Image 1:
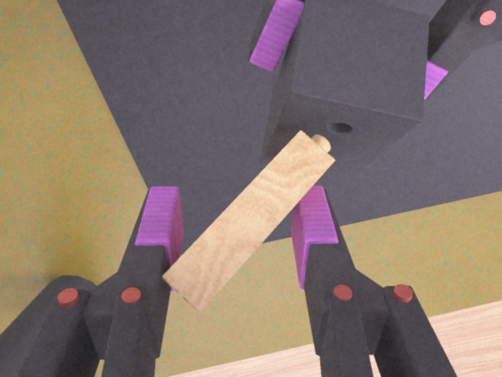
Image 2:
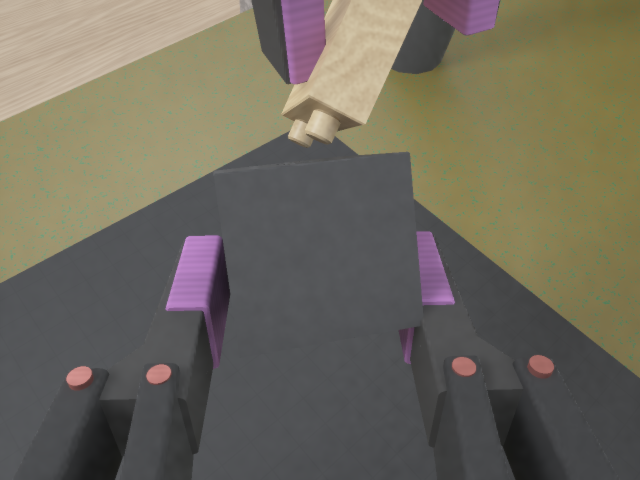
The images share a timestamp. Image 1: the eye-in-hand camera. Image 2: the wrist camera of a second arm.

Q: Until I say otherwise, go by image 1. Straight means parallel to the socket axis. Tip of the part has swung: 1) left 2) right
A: 2
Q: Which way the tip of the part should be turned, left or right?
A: It should be turned to the left.
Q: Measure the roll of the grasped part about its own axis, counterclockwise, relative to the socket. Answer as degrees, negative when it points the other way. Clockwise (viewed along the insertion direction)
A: 0
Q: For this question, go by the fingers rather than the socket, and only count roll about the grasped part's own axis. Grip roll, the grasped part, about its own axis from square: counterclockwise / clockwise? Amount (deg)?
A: 7° clockwise
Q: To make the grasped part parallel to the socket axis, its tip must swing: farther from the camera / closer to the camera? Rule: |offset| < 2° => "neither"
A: closer
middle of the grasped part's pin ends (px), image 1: (312, 155)
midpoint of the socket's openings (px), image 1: (327, 143)
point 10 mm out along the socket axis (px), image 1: (324, 169)
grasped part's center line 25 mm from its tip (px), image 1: (268, 204)
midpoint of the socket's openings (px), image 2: (293, 163)
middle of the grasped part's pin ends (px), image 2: (306, 141)
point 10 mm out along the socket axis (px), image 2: (288, 123)
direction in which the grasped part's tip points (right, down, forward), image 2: [-0.42, 0.91, 0.04]
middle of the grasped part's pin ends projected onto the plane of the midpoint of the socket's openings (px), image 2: (308, 161)
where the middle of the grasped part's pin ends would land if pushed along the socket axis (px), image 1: (314, 143)
